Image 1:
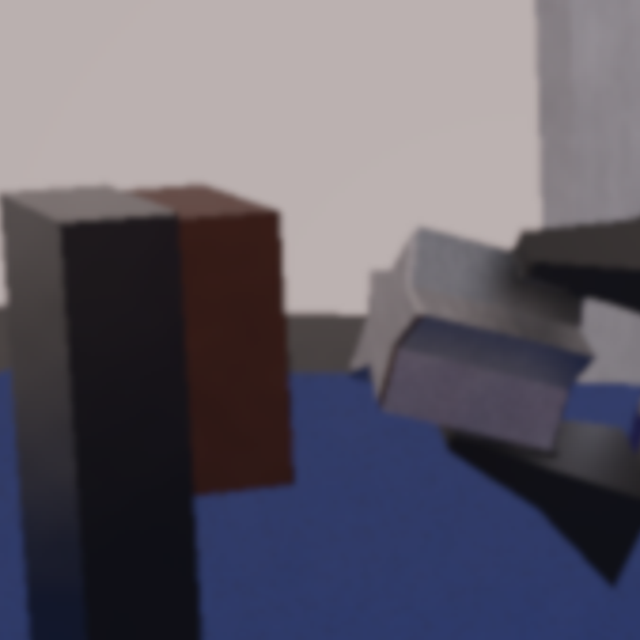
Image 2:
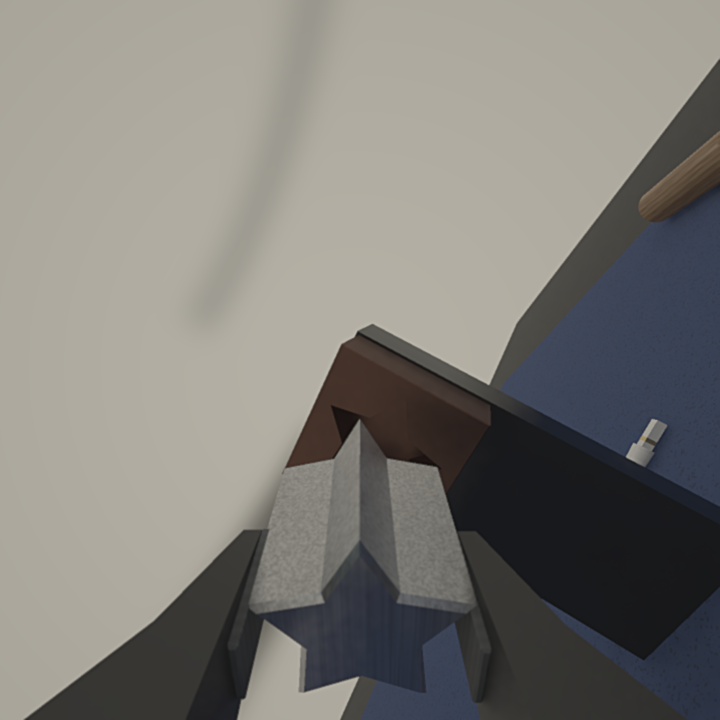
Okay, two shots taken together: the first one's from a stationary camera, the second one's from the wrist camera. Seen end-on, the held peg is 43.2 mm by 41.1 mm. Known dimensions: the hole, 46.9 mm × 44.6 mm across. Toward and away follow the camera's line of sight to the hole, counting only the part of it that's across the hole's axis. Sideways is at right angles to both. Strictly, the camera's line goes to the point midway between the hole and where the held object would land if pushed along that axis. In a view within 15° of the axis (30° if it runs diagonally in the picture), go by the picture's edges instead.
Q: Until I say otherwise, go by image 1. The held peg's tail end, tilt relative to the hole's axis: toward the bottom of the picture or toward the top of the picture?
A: Down

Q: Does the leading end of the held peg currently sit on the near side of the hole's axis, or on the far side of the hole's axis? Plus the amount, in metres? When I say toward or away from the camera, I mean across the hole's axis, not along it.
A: 0.0064 m to the far side

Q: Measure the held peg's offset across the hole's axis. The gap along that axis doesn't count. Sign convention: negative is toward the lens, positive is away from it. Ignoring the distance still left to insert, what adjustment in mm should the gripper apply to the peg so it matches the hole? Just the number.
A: -6.4

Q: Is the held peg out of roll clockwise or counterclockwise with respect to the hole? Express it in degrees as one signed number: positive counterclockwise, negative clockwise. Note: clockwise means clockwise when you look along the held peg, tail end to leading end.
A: +25

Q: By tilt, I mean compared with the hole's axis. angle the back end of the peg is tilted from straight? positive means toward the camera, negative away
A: -2°

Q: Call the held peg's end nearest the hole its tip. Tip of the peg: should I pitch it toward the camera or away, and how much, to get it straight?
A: Away, 2°
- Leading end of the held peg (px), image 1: [384, 317]
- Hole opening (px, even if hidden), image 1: [248, 328]
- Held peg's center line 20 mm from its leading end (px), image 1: [463, 337]
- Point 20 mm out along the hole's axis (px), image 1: [334, 320]
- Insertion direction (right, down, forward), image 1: [-0.93, 0.10, -0.36]
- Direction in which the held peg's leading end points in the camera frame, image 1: [-0.89, -0.22, -0.39]
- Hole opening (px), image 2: [375, 452]
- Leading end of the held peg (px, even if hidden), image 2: [360, 485]
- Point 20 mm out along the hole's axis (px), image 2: [360, 477]
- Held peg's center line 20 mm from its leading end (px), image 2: [361, 537]
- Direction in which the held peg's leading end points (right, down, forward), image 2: [0.01, -0.36, 0.93]
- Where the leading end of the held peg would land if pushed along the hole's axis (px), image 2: [386, 441]
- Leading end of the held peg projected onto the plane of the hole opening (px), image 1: [241, 331]

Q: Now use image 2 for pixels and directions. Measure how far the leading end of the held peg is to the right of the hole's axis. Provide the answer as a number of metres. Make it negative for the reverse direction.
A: +0.0013

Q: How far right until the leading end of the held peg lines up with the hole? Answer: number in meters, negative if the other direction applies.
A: -0.0013
